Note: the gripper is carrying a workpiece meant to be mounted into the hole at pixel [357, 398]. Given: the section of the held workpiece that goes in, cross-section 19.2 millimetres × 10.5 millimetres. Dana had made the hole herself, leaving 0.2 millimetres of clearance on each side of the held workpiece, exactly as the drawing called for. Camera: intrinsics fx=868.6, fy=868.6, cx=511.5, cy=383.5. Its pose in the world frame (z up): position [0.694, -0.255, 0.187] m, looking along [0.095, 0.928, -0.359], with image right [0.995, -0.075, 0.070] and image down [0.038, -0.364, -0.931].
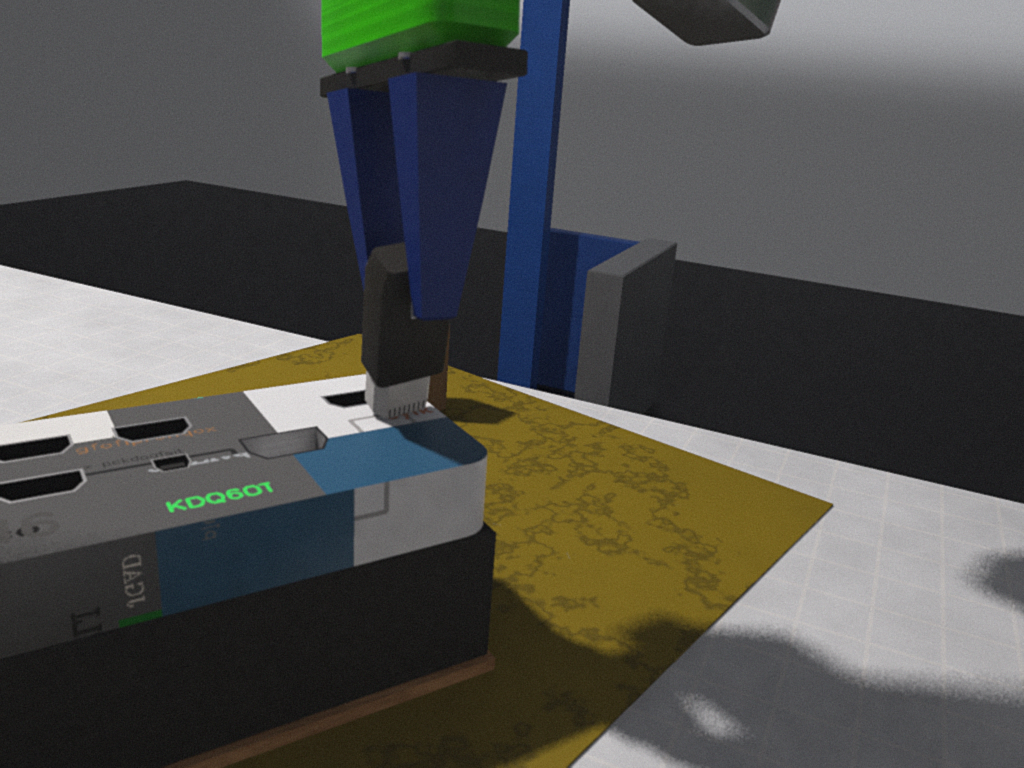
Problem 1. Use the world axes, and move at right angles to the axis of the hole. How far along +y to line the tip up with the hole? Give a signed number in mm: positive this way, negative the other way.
11
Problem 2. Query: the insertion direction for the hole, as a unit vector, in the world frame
[0.00, 0.00, -1.00]
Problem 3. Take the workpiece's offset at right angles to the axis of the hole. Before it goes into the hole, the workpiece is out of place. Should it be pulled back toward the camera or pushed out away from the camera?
Pushed out
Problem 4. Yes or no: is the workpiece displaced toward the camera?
Yes
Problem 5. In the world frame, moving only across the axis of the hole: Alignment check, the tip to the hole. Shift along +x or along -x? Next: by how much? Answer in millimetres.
-x, 14 mm
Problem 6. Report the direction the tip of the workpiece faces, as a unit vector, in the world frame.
[-0.06, 0.36, -0.93]
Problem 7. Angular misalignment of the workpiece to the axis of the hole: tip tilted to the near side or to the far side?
far side
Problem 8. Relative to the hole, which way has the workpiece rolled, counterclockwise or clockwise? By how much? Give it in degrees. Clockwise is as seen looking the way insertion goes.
0 degrees
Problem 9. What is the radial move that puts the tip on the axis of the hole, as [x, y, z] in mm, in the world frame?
[-14.2, 11.3, 0.0]
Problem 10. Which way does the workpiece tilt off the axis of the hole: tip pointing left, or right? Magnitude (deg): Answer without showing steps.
left, 2 degrees
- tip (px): (399, 403)
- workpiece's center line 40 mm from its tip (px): (407, 303)
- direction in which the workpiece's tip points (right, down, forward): [-0.15, 0.73, 0.66]
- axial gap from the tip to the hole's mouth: 4 mm
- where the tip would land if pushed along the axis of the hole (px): (399, 413)
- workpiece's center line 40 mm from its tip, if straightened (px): (402, 281)
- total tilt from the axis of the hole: 21 degrees
